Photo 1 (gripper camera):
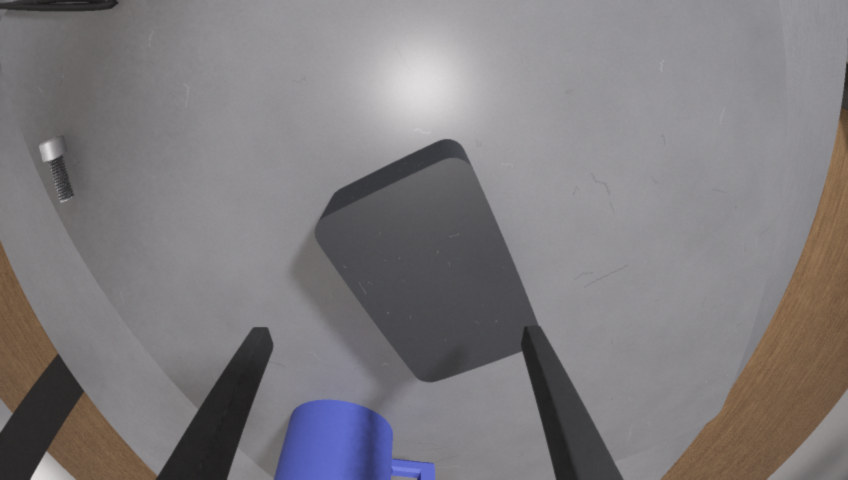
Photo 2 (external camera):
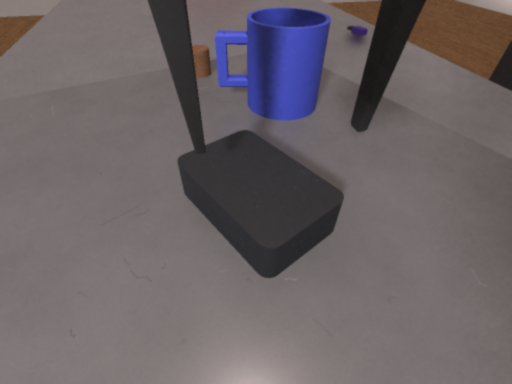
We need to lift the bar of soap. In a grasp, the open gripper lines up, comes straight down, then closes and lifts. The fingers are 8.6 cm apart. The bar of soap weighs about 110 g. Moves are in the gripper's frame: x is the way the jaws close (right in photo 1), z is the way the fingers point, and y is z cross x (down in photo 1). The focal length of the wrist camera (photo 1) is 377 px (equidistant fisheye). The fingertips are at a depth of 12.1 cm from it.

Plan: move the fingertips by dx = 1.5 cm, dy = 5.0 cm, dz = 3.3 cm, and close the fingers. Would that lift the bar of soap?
No.
